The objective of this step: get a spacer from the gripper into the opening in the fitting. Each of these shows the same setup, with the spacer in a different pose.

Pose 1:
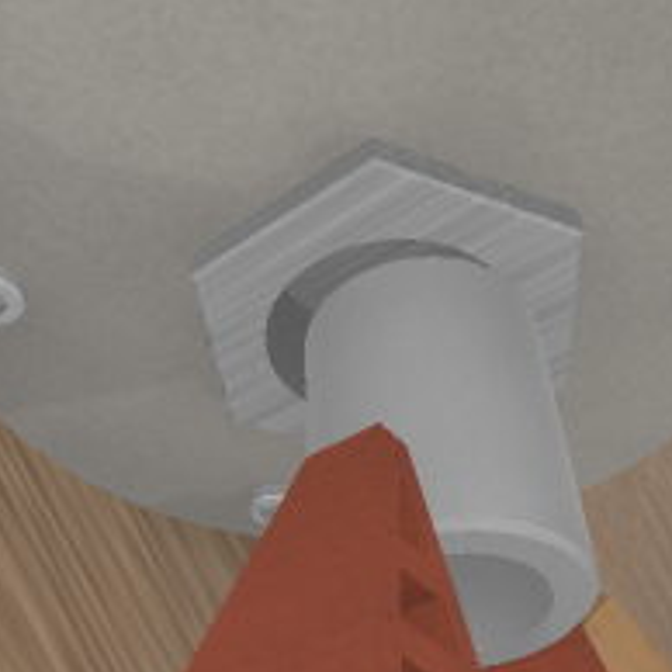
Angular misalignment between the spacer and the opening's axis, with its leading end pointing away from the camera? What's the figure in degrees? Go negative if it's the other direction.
0.2
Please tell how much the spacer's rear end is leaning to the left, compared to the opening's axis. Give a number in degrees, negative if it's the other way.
-0.1
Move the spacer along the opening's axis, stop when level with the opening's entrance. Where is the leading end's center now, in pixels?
(418, 341)
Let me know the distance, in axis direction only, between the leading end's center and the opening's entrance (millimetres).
0.6

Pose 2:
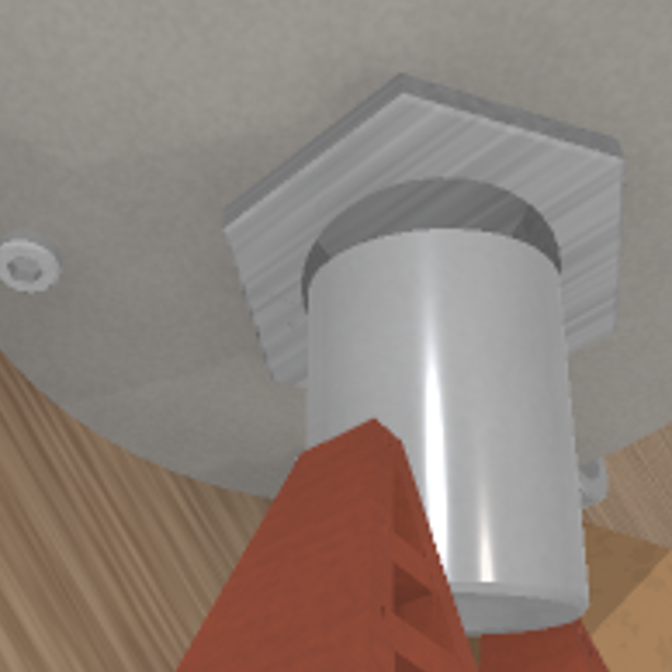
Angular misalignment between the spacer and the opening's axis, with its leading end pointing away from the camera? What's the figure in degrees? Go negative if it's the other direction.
-20.0
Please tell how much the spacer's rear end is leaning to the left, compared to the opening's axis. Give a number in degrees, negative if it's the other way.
5.3
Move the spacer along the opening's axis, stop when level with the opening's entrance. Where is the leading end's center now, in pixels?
(426, 261)
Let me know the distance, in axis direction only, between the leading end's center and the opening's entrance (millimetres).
4.2

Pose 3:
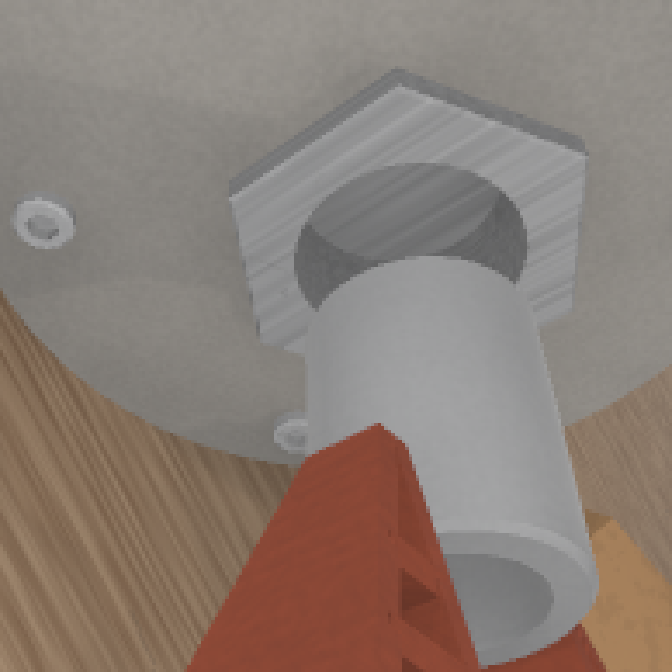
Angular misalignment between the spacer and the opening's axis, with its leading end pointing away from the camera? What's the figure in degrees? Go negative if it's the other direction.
0.0
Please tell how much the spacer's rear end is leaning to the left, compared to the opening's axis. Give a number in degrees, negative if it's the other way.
0.0
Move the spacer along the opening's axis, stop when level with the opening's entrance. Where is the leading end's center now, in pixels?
(408, 259)
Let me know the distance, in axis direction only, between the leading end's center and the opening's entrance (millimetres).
12.2

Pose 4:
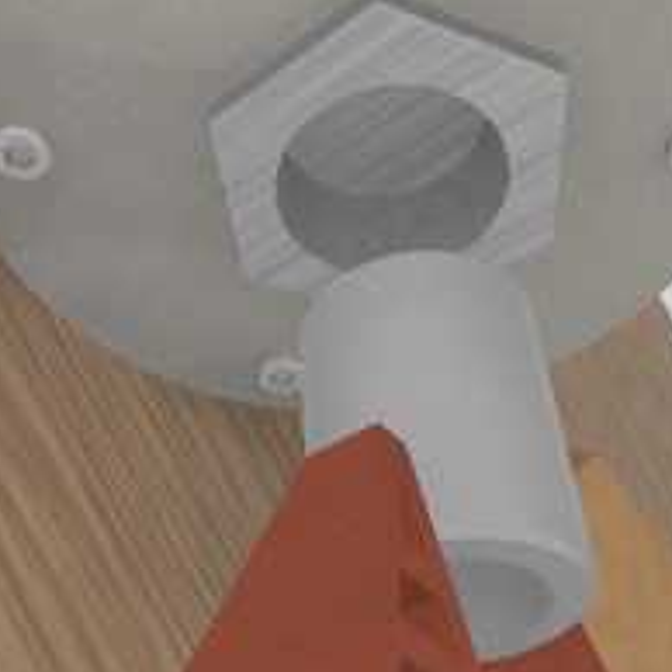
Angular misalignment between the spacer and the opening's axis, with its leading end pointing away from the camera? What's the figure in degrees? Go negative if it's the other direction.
-1.5
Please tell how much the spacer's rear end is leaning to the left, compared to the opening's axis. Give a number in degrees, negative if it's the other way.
-0.4
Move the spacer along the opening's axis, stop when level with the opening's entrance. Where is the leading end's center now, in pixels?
(399, 219)
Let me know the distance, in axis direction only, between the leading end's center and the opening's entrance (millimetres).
16.8

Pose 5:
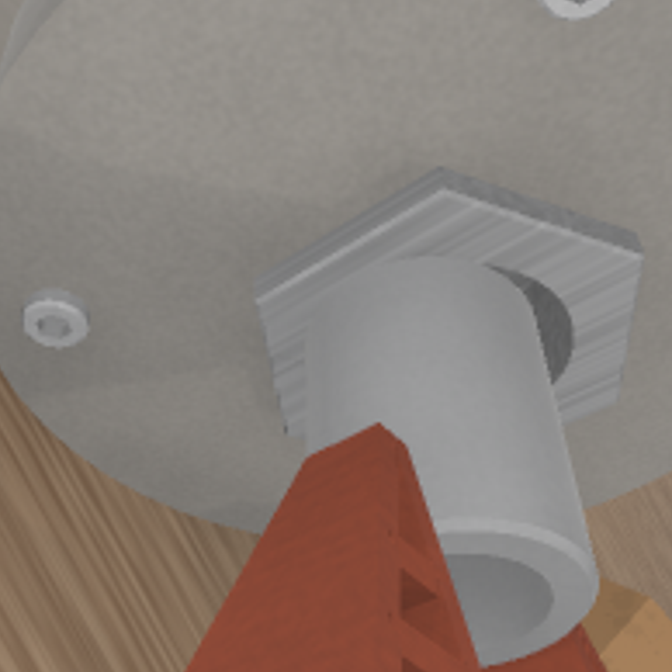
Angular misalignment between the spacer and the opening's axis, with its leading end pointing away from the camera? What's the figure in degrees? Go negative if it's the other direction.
1.8
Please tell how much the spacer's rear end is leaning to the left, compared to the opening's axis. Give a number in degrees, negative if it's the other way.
0.5
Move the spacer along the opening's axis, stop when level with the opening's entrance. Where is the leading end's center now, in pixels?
(419, 341)
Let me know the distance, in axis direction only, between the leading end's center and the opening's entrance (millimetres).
0.5

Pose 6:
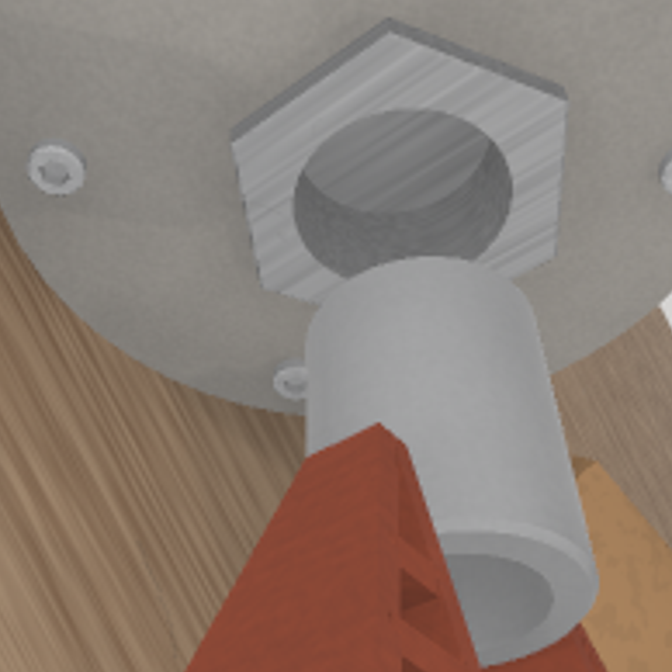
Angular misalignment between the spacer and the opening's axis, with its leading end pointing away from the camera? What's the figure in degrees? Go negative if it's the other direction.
0.0
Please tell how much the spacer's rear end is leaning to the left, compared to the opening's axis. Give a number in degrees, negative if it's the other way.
0.0
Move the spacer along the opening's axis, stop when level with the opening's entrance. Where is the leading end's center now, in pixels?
(401, 205)
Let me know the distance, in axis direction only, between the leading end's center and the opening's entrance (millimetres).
21.0

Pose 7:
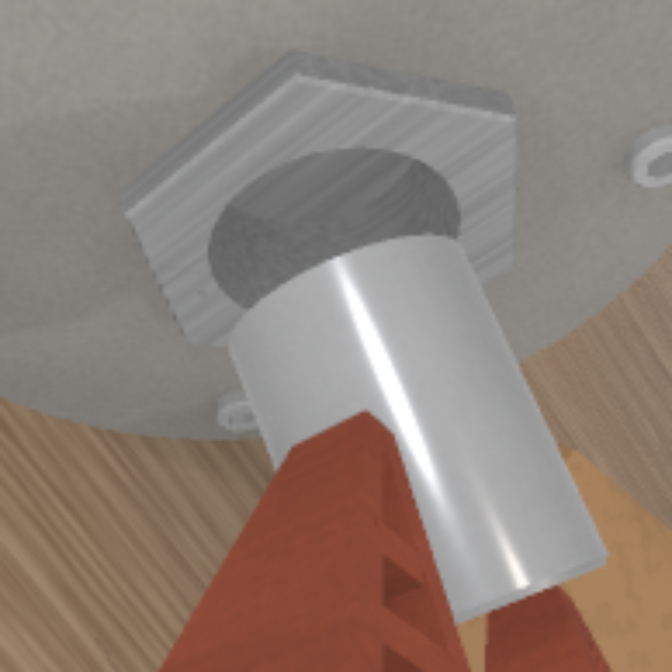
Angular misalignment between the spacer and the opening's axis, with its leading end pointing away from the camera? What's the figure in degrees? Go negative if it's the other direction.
-17.8
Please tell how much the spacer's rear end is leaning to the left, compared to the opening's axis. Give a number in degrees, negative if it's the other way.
-10.2
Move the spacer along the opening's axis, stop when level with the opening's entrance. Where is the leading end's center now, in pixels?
(328, 223)
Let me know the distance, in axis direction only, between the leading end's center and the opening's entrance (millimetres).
9.1

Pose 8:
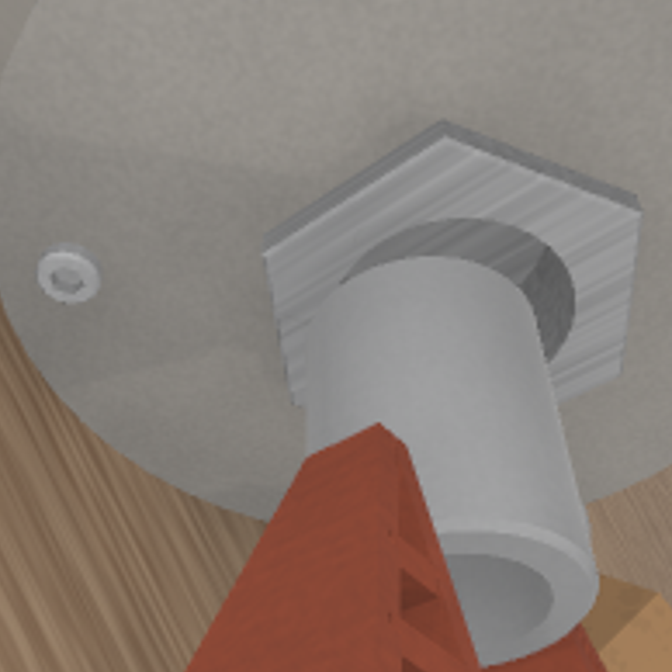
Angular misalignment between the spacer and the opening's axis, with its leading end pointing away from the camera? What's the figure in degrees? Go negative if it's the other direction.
-3.4
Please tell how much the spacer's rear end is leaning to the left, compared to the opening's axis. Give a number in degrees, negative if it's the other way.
-0.3
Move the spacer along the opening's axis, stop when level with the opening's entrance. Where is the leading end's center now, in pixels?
(416, 314)
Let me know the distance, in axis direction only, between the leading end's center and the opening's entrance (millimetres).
4.4
